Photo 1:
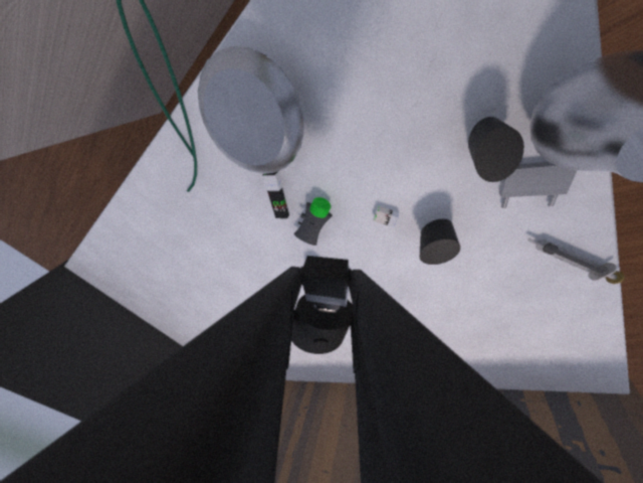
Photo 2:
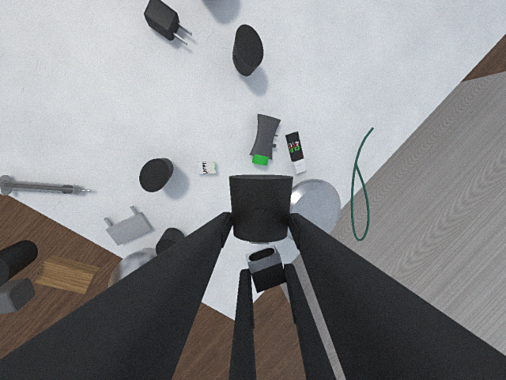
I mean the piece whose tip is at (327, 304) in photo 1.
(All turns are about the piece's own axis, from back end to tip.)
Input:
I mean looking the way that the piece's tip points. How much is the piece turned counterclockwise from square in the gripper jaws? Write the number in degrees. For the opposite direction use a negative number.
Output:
0.0

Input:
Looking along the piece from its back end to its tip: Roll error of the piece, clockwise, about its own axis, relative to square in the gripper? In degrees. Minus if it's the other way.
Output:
0.0
